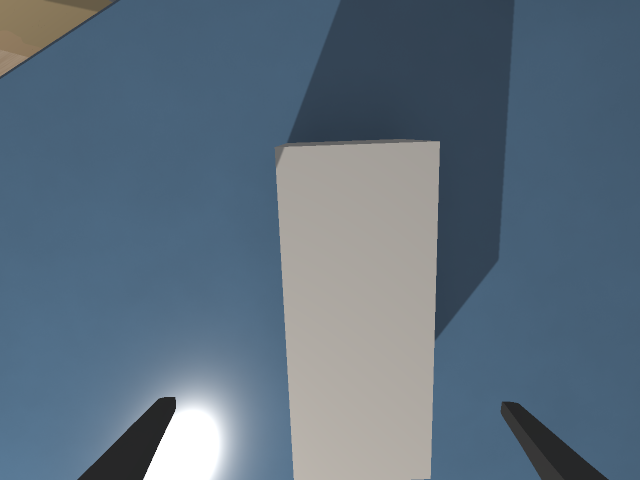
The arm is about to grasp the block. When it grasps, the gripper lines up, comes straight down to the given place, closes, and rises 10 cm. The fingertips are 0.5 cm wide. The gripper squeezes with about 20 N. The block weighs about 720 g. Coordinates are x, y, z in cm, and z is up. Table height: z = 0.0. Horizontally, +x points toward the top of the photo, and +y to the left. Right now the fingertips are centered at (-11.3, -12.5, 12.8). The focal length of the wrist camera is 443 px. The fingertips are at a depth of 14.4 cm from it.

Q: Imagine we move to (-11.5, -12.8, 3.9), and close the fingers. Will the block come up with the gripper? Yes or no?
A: Yes

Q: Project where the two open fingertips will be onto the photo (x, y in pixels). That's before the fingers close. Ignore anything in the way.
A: (235, 304) and (438, 307)

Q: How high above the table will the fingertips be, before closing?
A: 3.9 cm

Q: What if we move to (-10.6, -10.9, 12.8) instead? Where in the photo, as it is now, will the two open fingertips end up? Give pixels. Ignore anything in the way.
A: (122, 381) and (453, 386)

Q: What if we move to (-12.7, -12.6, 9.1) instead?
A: (209, 379) and (465, 383)
